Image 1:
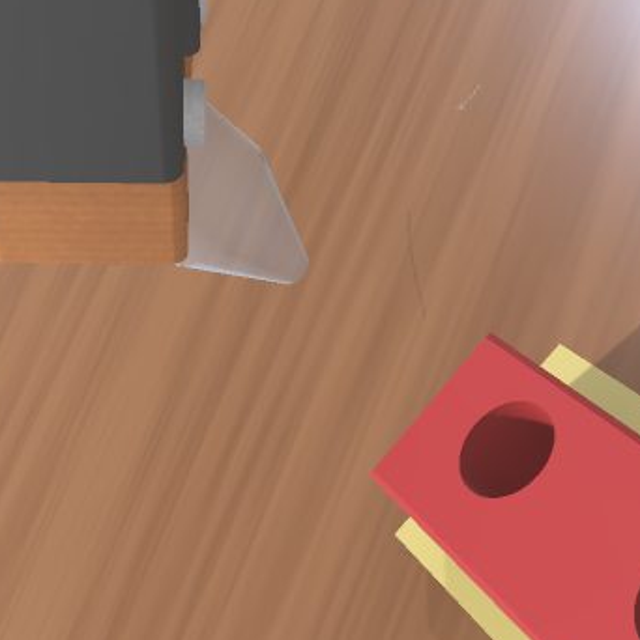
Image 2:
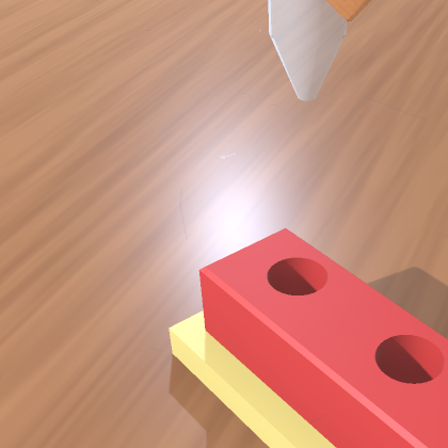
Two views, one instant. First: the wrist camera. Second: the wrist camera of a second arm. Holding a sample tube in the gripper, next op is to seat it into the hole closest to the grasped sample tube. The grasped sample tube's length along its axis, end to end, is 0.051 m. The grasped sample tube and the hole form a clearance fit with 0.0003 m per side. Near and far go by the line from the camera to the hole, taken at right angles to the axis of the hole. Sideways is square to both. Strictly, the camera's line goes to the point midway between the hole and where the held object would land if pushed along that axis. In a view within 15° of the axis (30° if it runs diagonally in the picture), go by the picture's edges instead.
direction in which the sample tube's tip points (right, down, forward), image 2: [0.00, 0.73, 0.69]
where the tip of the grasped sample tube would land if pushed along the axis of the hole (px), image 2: (303, 277)
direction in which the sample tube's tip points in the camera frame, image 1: [0.68, 0.37, 0.63]
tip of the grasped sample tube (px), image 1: (295, 269)
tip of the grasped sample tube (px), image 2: (306, 96)
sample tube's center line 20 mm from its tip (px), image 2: (307, 7)
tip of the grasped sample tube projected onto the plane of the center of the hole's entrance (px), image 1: (514, 450)
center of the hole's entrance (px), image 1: (505, 448)
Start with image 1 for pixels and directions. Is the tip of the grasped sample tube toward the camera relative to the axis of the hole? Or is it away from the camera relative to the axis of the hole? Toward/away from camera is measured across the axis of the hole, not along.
toward
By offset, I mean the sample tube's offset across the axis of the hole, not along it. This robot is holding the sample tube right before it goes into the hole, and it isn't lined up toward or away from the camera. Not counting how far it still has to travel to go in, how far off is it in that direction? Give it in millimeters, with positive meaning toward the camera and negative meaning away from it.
+1.6 mm
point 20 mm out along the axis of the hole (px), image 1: (434, 390)
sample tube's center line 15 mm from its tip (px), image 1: (211, 203)
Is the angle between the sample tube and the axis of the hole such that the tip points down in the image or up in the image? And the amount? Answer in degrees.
up, 1 degree
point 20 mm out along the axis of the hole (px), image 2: (298, 216)
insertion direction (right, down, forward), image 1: [0.67, 0.39, 0.63]
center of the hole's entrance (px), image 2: (297, 276)
